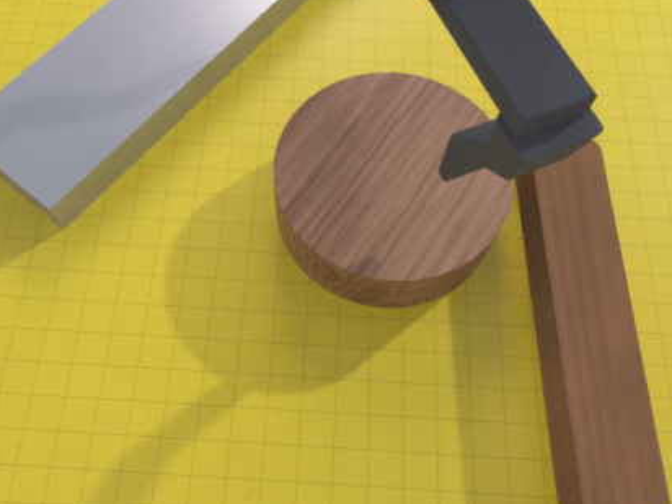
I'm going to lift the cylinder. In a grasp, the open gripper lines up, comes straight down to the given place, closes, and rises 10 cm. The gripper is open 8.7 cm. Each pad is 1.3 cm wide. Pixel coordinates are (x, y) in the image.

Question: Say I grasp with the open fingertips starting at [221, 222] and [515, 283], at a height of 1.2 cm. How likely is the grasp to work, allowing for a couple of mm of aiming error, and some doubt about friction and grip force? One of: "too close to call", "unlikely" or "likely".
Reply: too close to call
